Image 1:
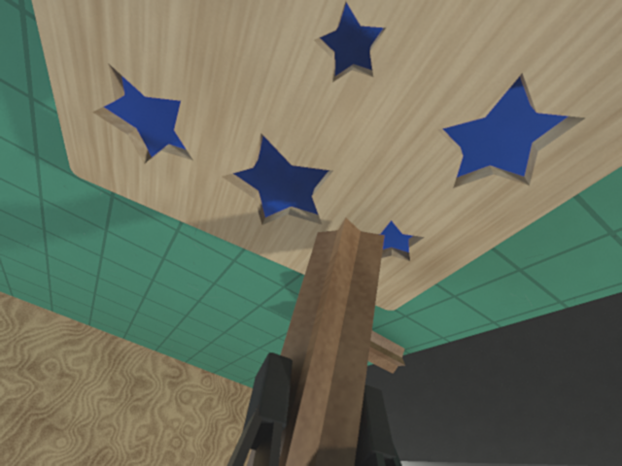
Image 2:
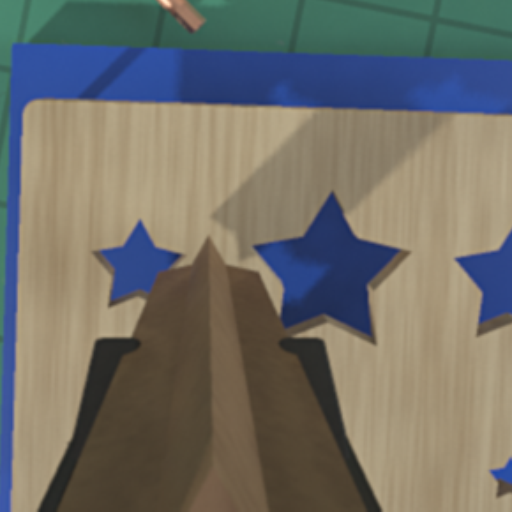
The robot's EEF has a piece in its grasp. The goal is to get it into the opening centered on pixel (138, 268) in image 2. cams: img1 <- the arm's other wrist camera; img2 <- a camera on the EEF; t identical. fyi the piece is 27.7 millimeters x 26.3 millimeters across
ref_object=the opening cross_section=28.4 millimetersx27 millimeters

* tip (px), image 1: (351, 240)
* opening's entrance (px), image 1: (391, 244)
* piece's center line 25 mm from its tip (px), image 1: (339, 294)
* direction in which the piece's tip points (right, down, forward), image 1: [0.23, -0.78, 0.58]
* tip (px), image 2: (208, 288)
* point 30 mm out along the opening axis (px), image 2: (121, 315)
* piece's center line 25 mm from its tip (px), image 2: (209, 316)
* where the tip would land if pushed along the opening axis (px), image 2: (208, 274)
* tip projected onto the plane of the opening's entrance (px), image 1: (353, 223)

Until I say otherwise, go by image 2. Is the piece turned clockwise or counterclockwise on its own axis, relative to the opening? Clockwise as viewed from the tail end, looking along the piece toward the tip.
counterclockwise

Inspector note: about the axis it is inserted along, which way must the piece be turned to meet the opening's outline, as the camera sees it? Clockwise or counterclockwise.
clockwise

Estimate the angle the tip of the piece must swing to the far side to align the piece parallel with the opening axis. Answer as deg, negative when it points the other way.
-8

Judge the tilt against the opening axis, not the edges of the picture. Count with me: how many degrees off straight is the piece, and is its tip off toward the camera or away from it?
8 degrees, away from the camera.

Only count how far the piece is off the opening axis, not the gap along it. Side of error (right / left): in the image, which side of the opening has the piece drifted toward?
Right

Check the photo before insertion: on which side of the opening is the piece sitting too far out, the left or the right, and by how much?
The right, 20.6 mm
